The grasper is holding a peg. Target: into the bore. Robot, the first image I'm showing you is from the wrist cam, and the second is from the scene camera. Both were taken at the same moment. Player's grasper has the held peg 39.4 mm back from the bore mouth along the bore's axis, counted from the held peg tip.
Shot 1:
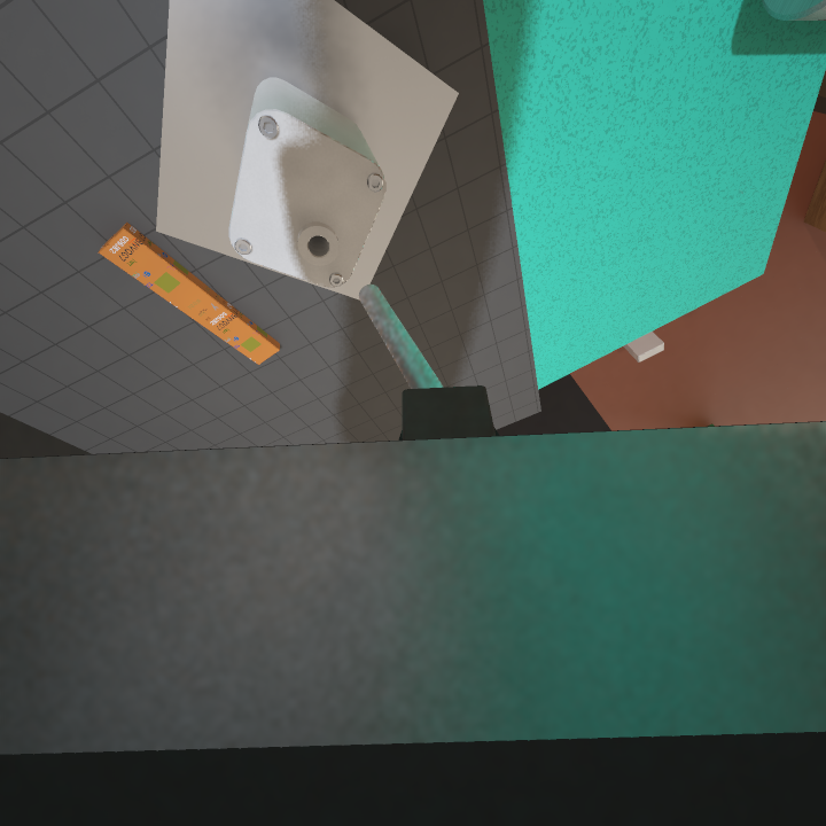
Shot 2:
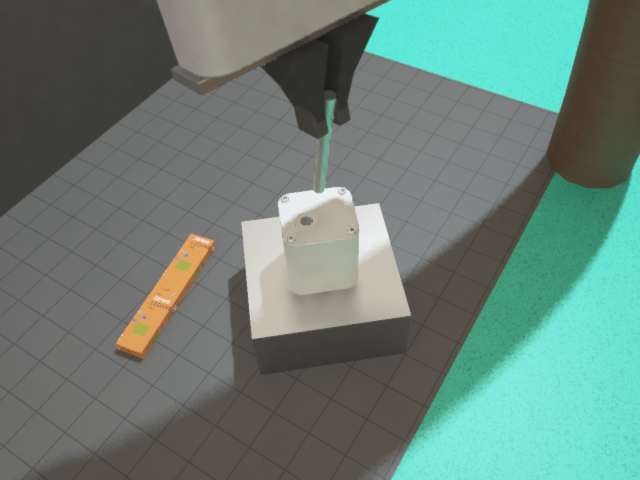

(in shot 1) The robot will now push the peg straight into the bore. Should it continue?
No. Tilt the peg's back end 10 degrees left, pivoting on its tip. Move the peg 13.4 mm left and 1.0 mm to the far side. Then guide it straight in.
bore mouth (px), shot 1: (318, 246)
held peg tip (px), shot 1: (369, 294)
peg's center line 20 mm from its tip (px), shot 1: (391, 331)
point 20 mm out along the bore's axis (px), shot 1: (322, 273)
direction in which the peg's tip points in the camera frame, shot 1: [-0.39, -0.70, 0.60]
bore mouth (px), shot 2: (306, 220)
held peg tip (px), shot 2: (318, 188)
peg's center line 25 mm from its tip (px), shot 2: (321, 162)
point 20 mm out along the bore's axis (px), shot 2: (304, 199)
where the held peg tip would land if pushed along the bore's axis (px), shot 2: (321, 231)
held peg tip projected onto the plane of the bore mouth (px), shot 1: (353, 238)
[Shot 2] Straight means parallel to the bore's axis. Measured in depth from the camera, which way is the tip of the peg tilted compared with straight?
Away from the camera
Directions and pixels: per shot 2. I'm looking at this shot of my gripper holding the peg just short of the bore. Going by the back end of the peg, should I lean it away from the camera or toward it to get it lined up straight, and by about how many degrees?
Away from the camera, 8°
